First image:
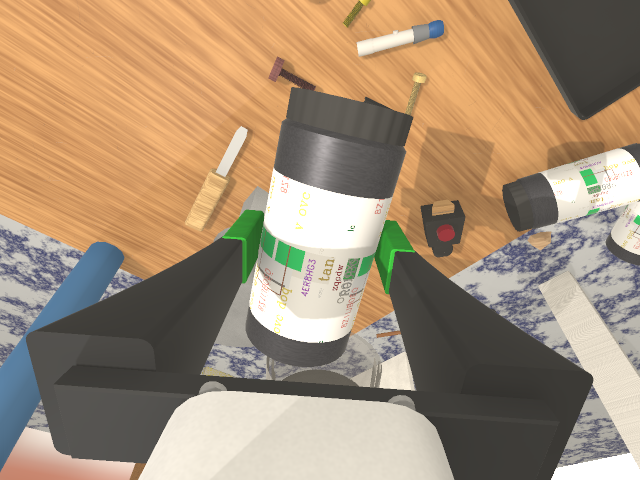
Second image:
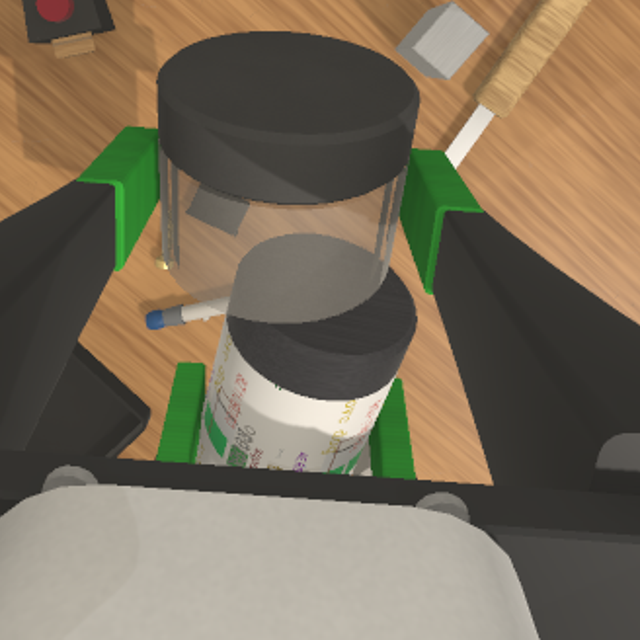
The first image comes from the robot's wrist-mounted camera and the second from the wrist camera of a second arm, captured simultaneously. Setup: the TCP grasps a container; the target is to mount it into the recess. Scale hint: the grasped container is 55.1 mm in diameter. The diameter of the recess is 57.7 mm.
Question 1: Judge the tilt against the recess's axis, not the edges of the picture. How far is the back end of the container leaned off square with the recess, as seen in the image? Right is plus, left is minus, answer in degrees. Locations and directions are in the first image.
9°

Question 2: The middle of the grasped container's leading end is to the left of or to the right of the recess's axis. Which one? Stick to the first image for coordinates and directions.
left

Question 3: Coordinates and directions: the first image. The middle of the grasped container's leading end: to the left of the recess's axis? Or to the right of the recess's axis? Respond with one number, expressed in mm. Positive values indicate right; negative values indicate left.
-16.2

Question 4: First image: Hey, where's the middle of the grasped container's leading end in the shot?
(296, 333)

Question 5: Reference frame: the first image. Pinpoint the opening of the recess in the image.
(324, 358)

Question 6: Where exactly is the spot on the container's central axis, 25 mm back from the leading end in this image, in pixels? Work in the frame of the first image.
(306, 293)

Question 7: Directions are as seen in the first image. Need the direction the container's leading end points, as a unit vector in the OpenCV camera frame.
[-0.22, 0.91, 0.34]

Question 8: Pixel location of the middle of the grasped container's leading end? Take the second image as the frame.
(329, 287)

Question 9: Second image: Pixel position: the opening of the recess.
(276, 242)

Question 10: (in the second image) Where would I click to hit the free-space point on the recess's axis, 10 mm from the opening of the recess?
(274, 270)

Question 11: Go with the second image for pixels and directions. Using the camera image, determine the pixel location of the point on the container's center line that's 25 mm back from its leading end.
(308, 347)

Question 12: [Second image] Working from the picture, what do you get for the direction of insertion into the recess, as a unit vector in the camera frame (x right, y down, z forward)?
[0.07, -0.85, -0.52]

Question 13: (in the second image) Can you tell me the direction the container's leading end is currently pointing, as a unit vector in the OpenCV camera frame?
[0.22, -0.83, -0.52]

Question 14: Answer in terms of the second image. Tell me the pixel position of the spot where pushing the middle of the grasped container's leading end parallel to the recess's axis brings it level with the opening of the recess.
(334, 246)

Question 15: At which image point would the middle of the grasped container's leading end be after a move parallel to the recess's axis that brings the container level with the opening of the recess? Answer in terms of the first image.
(295, 356)
